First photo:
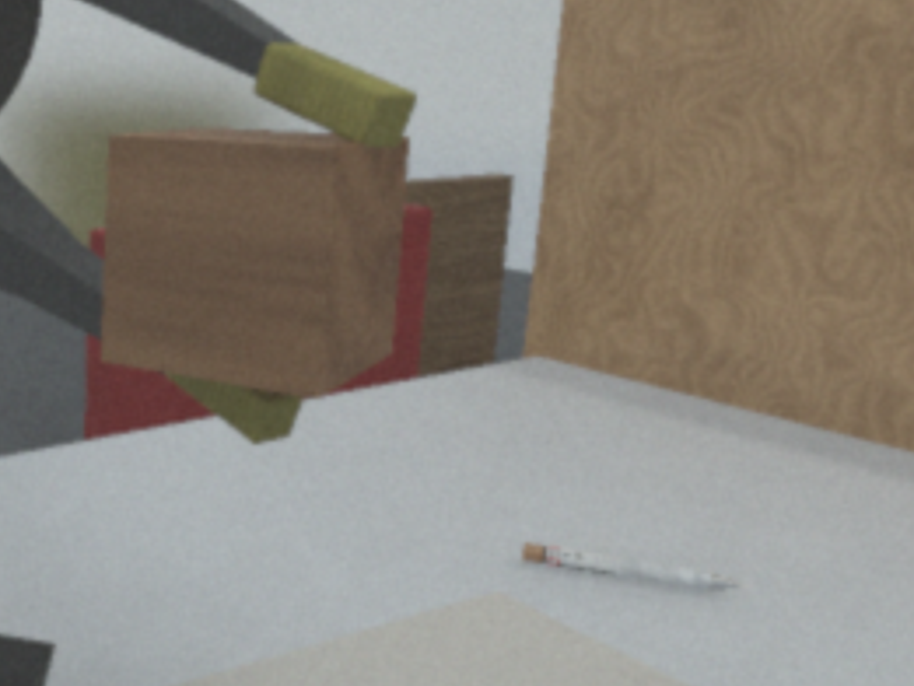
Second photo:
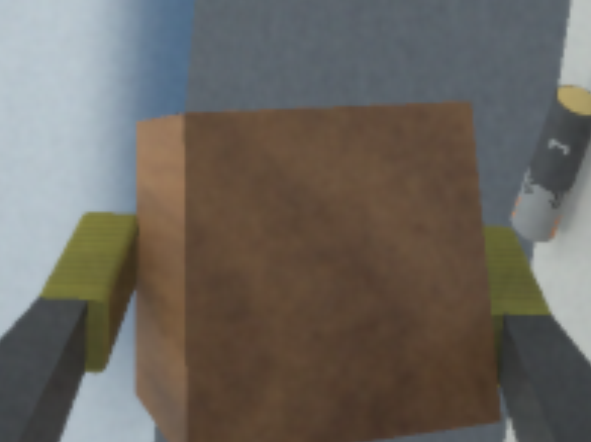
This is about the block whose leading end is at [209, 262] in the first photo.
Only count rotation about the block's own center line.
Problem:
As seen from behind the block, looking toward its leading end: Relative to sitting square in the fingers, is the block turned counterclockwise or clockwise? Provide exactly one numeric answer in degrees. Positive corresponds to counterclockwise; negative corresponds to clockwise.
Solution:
-17.2
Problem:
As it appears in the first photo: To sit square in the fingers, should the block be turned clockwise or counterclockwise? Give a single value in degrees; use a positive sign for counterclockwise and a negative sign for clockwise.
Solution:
-17.2
